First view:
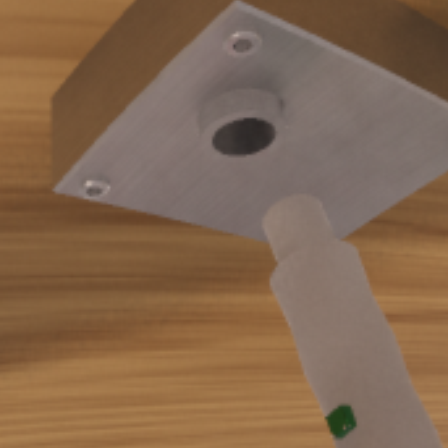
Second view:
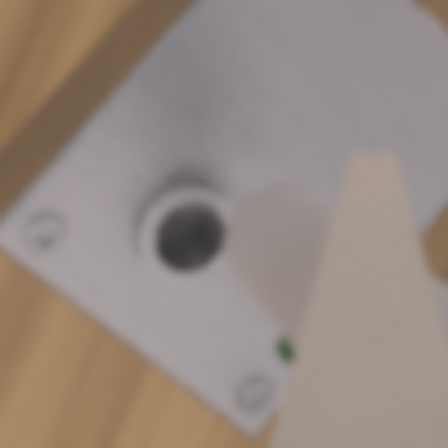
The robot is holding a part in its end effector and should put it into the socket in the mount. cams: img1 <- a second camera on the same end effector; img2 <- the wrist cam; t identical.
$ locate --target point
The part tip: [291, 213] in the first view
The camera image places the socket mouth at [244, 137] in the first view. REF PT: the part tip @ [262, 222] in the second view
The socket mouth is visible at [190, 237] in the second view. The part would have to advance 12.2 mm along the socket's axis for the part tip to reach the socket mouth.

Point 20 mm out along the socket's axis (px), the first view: [259, 240]
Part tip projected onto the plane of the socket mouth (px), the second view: [236, 191]
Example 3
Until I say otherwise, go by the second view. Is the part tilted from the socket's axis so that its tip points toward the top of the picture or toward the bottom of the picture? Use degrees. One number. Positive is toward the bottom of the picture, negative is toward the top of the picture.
10
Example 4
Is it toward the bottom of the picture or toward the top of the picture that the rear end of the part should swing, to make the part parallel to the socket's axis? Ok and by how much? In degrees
10° down
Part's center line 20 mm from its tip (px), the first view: [331, 310]
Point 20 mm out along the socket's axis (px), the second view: [230, 294]
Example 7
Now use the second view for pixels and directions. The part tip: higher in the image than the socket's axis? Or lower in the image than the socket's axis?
Higher
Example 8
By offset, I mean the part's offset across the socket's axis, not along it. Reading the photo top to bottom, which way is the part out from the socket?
Toward the top
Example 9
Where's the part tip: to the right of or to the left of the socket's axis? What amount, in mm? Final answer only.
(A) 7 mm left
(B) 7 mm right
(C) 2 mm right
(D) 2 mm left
B
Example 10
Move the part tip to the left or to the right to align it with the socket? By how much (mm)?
7 mm left
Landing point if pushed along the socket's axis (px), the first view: [281, 154]
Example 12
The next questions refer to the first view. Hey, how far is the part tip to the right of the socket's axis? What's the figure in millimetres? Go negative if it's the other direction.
6
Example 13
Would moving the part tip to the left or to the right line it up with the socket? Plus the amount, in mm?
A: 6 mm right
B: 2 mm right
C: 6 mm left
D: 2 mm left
C
